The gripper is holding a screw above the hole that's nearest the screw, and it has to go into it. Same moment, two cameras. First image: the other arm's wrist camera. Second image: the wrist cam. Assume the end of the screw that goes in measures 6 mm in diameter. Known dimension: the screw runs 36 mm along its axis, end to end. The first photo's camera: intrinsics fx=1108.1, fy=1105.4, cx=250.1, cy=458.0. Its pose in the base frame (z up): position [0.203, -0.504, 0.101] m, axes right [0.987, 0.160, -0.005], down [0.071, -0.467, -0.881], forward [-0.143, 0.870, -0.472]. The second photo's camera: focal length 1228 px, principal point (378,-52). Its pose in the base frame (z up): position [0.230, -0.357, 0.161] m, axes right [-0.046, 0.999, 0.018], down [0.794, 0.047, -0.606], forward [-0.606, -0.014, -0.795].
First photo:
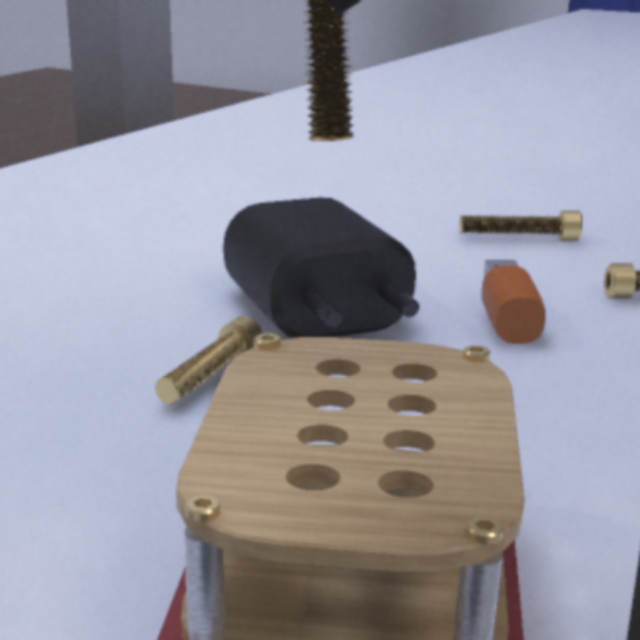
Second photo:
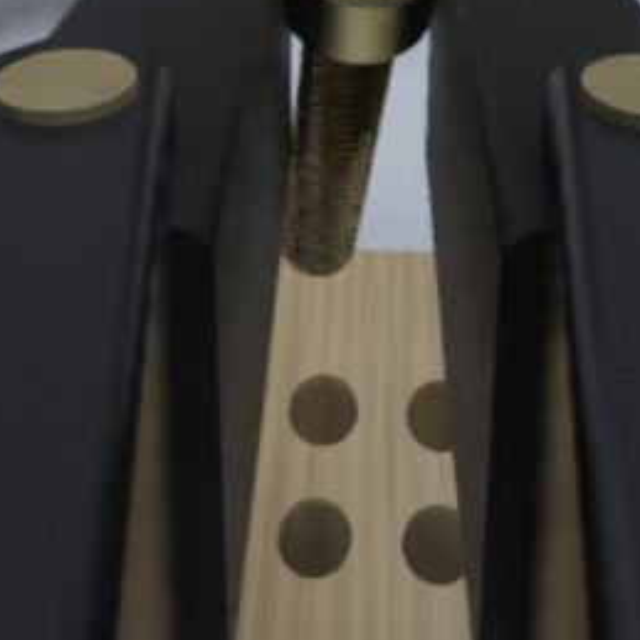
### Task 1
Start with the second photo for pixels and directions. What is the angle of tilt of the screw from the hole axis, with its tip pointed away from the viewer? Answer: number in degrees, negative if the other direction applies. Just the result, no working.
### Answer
-4
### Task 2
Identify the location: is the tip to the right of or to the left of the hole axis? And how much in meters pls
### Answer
right, 0.0003 m
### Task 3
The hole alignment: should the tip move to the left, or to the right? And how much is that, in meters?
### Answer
left, 0.0003 m
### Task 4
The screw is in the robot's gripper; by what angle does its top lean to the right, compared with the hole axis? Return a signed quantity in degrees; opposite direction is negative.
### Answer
6
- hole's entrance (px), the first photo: (322,435)
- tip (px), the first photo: (331,139)
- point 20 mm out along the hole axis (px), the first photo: (326,304)
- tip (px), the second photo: (317,244)
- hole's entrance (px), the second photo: (323,409)
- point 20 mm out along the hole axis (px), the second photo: (319,343)
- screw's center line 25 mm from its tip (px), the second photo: (348,52)
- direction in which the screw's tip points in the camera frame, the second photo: [-0.11, 0.66, 0.74]
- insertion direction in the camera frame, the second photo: [-0.02, 0.61, 0.80]
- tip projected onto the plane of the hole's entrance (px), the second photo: (326,409)
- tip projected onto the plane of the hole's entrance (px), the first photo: (322,434)
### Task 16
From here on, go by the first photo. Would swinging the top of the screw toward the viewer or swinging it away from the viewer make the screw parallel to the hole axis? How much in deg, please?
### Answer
toward, 6°
